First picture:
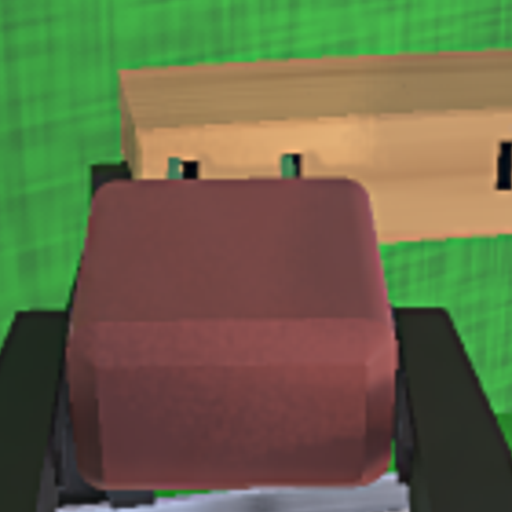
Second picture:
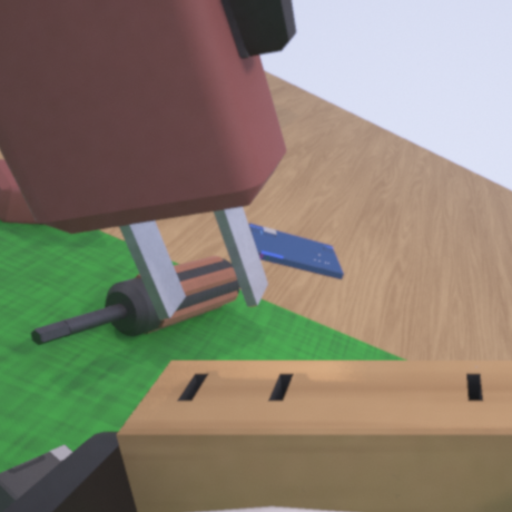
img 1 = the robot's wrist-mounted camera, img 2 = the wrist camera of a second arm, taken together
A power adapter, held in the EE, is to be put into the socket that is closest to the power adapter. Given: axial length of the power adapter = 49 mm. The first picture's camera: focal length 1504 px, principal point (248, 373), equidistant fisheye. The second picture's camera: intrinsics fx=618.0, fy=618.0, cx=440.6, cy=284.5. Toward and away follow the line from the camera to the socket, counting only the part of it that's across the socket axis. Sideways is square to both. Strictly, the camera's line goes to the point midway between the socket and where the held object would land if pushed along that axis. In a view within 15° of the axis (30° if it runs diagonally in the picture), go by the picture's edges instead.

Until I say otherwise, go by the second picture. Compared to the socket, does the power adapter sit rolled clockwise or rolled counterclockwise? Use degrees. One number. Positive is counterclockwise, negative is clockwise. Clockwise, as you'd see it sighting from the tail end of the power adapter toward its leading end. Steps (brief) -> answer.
Across its leading end, its midline runs from (168, 310) to (263, 296)
Matched to the socket, that would run from (169, 310) to (263, 296)
So it's rolled about 0°
So: 0
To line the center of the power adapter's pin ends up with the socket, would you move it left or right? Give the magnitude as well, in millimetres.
right, 1.0 mm
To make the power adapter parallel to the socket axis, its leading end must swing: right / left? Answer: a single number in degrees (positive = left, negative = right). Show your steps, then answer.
Leading end at (216, 303)
30 mm back along its center line: (135, 92)
If it were straight, that would be at (178, 87)
The difference has a component of 44.3 px left
At about 8.82 px/mm, that's 44.3 / 8.82 = 5.0 mm
Its tail end leans asin(5.0 / 30) = 10° that way, so its leading end points right
So: 10
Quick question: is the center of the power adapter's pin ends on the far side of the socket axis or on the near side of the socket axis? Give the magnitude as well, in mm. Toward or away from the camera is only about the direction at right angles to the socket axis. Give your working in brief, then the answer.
The second picture: leading end at (216, 303), socket at (237, 386)
The first picture: leading end at (230, 179), socket at (242, 182)
Let g be the gap along the axis, d the offset away from the second picture's camera, and s the offset to the right in the second picture
s ≈ -1.0 mm
In the second picture it looks 12.3 mm out along the axis: 0.84 g + 0.54 d = 12.3
In the first picture it looks -0.8 mm out along the axis: 0.42 g - 0.91 d - 0.01 s = -0.8
Solving: g = 10.9 mm, d = 5.9 mm
So: far side, 5.9 mm
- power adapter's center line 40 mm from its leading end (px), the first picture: (232, 369)
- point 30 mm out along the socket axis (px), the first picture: (289, 291)
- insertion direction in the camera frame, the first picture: [-0.17, -0.49, 0.85]
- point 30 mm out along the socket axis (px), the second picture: (203, 184)
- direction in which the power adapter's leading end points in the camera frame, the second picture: [0.16, 0.87, 0.47]
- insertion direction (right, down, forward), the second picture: [0.00, 0.91, 0.42]
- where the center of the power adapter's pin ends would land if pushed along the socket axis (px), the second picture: (227, 367)
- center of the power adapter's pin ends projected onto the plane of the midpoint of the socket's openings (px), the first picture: (216, 146)
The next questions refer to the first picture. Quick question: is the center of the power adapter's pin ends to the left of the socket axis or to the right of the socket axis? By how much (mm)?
left, 1.1 mm
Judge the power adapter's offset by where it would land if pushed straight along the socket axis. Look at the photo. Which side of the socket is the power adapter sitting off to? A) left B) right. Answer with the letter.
A
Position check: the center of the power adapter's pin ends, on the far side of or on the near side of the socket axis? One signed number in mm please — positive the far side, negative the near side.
-5.9
